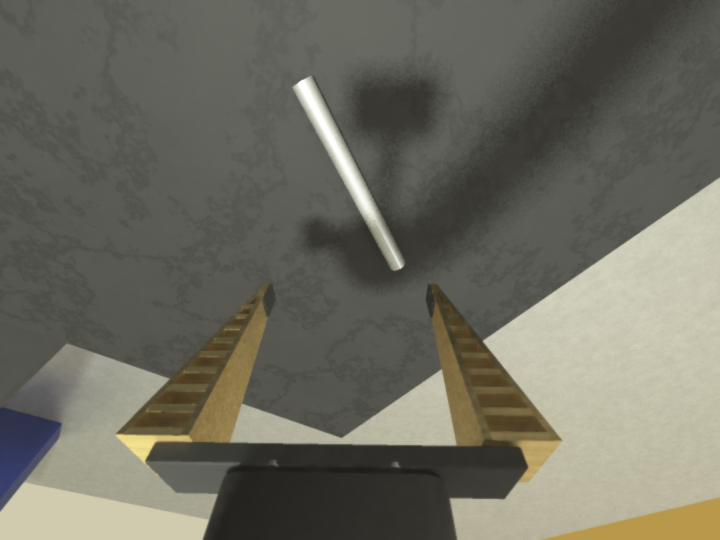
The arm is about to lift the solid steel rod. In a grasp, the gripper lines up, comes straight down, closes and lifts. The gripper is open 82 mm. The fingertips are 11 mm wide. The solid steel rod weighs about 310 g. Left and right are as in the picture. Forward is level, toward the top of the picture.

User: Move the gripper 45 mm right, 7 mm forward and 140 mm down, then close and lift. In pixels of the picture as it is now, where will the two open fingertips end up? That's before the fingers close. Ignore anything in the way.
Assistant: [362, 185] and [453, 185]

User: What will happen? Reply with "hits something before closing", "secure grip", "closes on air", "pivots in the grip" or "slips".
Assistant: hits something before closing
